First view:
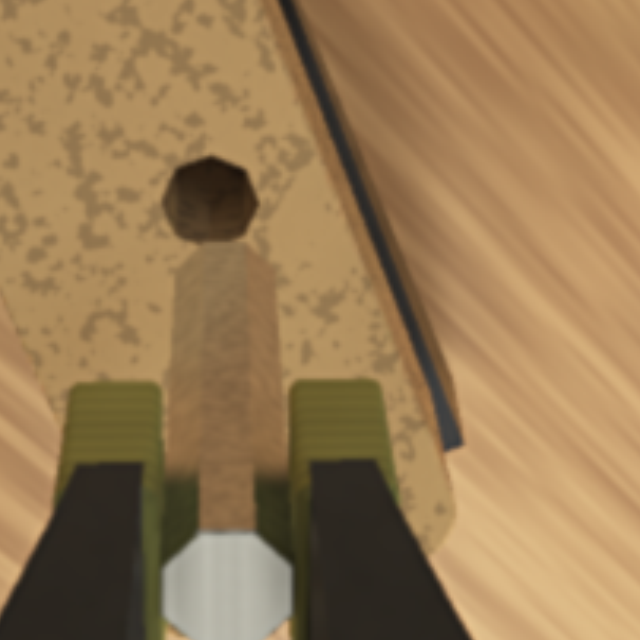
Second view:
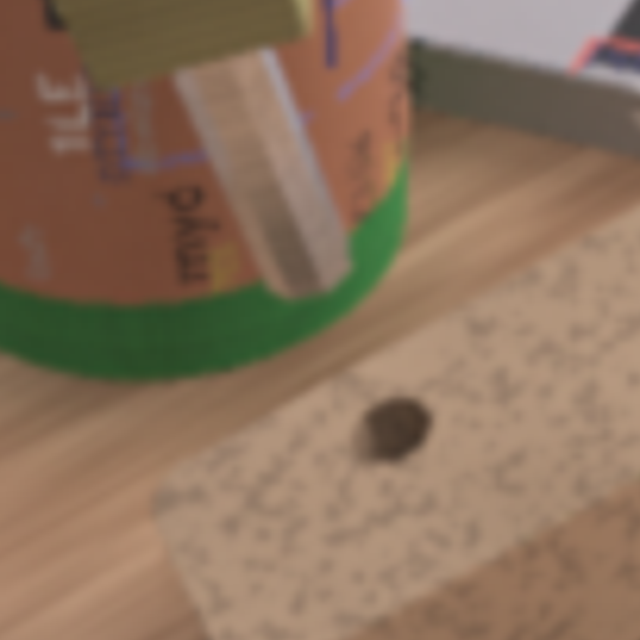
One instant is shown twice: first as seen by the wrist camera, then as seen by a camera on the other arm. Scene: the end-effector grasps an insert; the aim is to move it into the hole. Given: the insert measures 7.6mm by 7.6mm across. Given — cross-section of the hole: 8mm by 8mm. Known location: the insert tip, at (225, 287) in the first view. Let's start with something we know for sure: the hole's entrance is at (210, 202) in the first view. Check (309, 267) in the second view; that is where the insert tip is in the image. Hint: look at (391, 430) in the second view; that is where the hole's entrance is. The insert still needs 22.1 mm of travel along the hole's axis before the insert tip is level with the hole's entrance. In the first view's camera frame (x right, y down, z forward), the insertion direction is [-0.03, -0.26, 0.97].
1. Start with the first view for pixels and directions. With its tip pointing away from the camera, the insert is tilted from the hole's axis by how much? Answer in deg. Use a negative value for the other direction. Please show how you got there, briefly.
If it were straight, the insert would be seen about 20° from end-on
It's seen about 23° from end-on
Its tail end leans 23 - 20 = 3° farther from the camera, so its tip points closer to the camera
Final answer: -3
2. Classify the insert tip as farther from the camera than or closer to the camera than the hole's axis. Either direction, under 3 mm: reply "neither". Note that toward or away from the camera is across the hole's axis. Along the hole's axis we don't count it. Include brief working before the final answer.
The first view: tip at (225, 287), hole at (210, 202)
The second view: tip at (309, 267), hole at (391, 430)
Let g be the gap along the axis, d the offset away from the first view's camera, and s the offset to the right in the first view
s ≈ 1.3 mm
In the first view it looks 6.4 mm out along the axis: 0.31 g + 0.95 d - 0.01 s = 6.4
In the second view it looks 16.2 mm out along the axis: 0.69 g - 0.24 d + 0.68 s = 16.2
Solving: g = 22.0 mm, d = -0.4 mm
Final answer: neither
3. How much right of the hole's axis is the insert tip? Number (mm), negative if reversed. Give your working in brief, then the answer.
Tip at (225, 287), hole at (210, 202)
Gap along the axis ≈ 22.1 mm
Pushed straight in, it lands at (225, 197)
Its miss has a component of 15.0 px right
Scale that way ≈ 11.62 px/mm
Offset = 15.0 / 11.62 = 1.3 mm
Final answer: +1.3
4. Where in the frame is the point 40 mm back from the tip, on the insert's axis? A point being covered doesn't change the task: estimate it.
(227, 563)
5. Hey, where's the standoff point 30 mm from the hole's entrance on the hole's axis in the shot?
(207, 332)
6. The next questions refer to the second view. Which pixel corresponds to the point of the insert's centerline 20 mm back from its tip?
(238, 100)
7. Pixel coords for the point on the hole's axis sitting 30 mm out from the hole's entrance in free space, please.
(283, 215)
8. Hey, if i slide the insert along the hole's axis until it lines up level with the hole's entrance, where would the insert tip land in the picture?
(386, 421)
